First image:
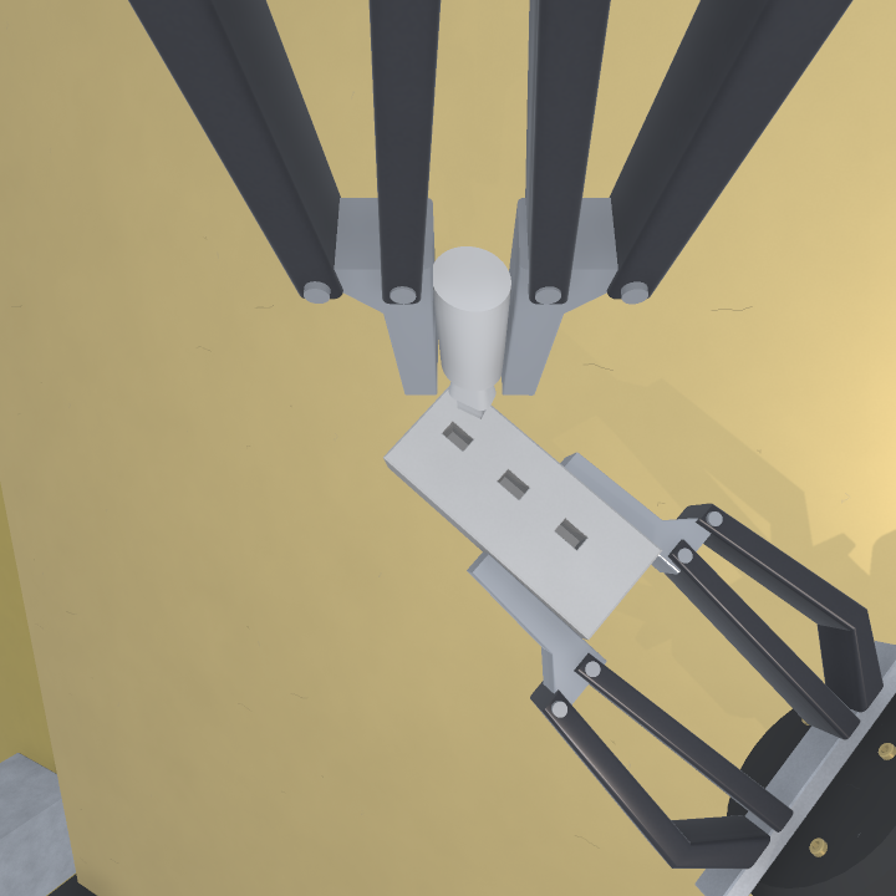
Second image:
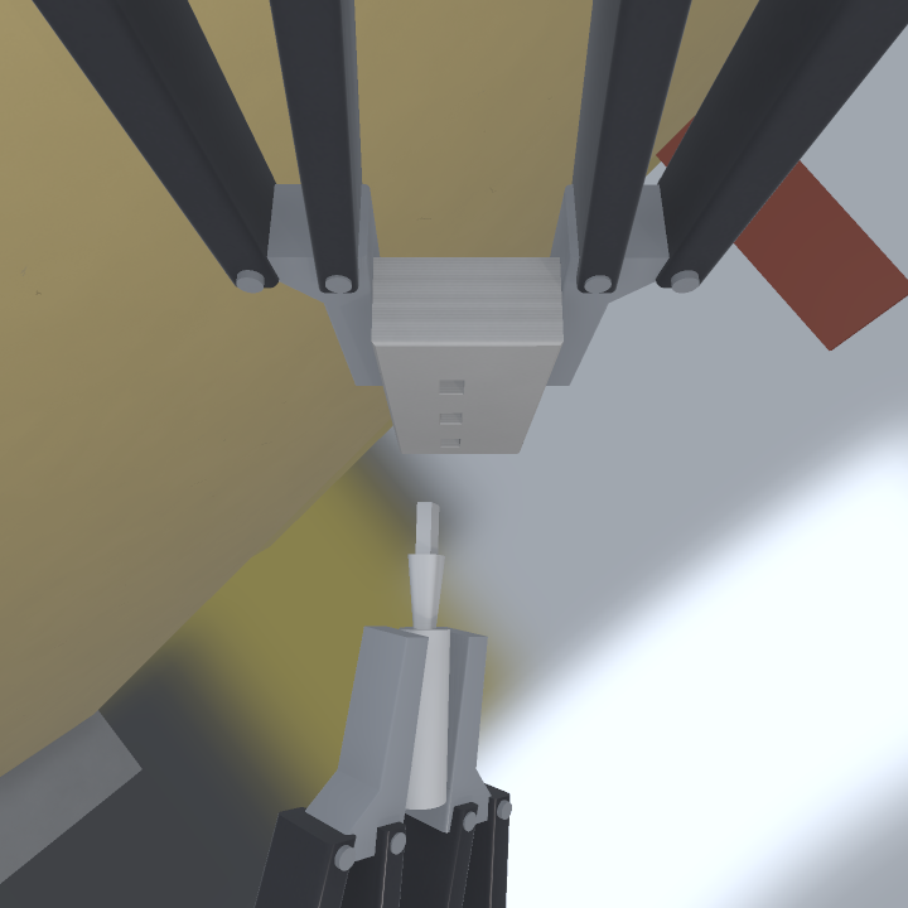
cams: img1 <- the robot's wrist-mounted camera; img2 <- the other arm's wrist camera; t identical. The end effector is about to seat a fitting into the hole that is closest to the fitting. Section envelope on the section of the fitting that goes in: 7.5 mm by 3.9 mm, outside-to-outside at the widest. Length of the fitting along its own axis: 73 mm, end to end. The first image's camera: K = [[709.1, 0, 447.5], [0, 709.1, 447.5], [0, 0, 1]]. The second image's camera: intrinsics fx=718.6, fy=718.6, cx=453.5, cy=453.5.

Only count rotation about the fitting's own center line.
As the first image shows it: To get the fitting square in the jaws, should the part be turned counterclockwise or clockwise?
Counterclockwise
